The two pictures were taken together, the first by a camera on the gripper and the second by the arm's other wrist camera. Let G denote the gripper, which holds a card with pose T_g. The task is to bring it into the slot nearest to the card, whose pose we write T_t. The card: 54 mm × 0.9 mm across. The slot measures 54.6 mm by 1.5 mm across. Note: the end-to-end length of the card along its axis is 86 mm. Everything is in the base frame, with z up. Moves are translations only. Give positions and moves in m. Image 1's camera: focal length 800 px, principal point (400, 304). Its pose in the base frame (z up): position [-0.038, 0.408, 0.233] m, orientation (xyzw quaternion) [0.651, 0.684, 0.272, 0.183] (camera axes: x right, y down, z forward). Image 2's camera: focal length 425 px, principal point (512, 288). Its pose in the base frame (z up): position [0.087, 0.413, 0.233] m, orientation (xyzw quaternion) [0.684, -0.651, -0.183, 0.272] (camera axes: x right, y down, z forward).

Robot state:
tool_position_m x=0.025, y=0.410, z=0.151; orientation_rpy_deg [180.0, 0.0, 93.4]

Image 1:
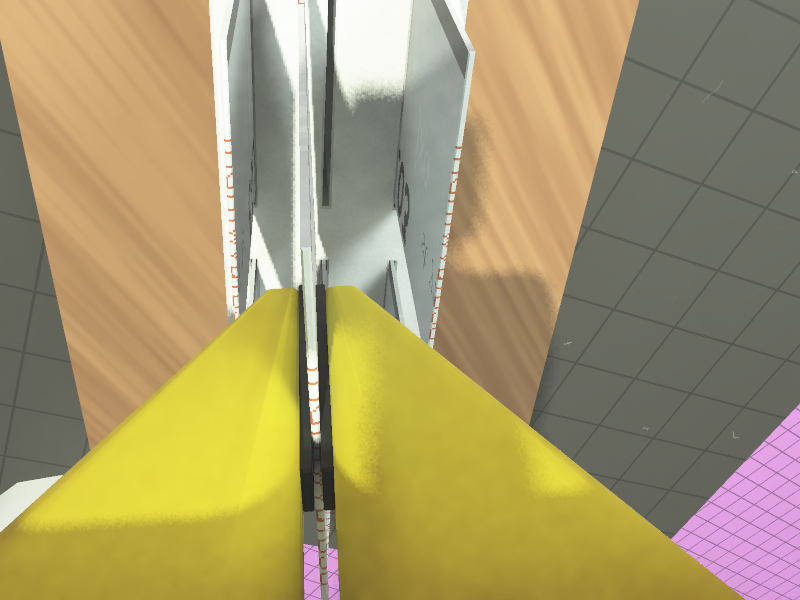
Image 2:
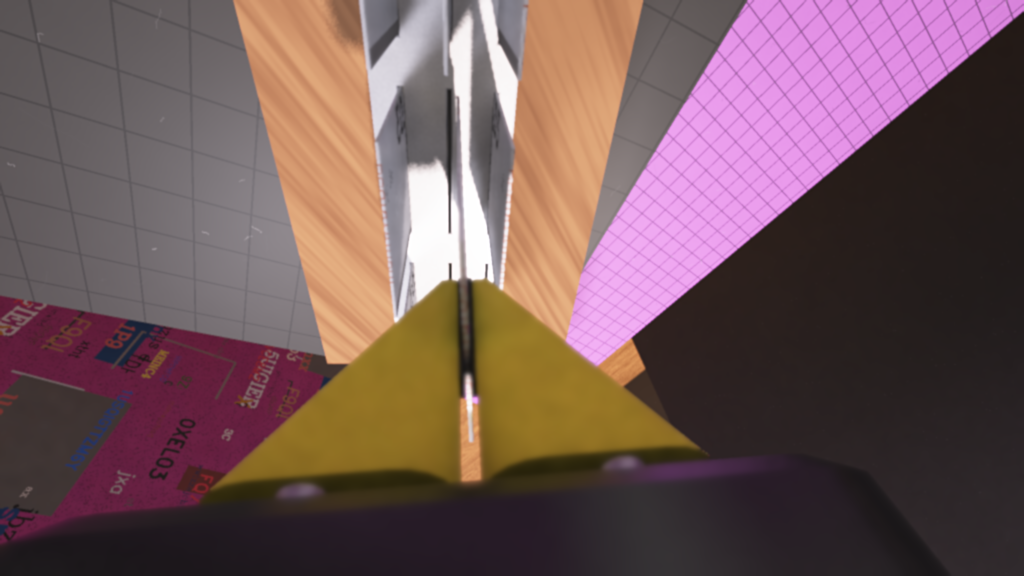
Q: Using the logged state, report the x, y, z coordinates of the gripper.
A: x=0.025, y=0.410, z=0.151
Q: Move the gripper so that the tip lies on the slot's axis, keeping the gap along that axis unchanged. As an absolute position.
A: x=0.024, y=0.414, z=0.151
